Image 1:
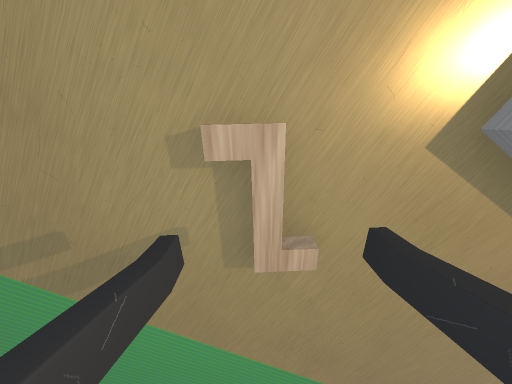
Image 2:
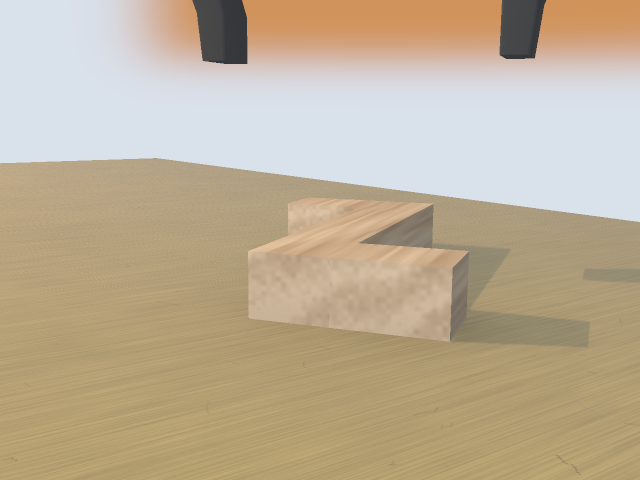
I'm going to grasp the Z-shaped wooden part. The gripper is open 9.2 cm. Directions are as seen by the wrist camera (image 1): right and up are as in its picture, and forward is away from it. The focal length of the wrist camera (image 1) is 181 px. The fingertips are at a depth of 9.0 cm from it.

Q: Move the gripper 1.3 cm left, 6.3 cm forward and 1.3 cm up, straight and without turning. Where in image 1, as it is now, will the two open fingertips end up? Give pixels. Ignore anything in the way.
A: [197, 210] and [306, 206]

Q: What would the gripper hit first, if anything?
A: Nothing
